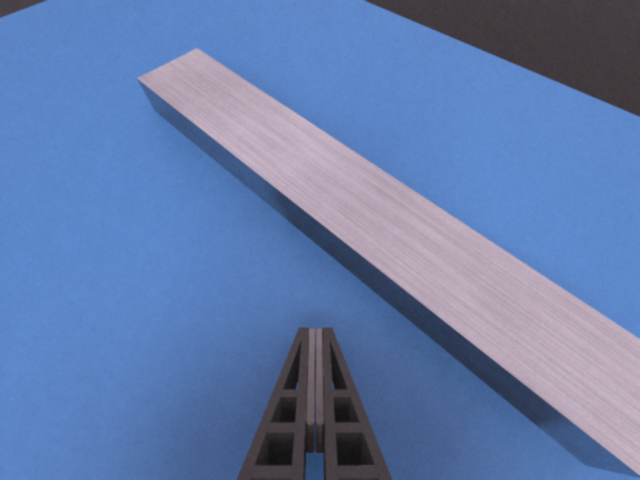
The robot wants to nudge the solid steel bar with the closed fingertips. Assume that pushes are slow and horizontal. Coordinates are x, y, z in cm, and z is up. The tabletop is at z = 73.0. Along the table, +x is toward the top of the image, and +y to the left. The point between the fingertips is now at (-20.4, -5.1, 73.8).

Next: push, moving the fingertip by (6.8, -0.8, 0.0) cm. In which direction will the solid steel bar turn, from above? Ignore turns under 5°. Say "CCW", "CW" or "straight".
straight

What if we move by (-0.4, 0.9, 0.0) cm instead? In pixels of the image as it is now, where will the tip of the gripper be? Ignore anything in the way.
(285, 355)

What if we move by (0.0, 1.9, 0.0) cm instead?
(257, 340)
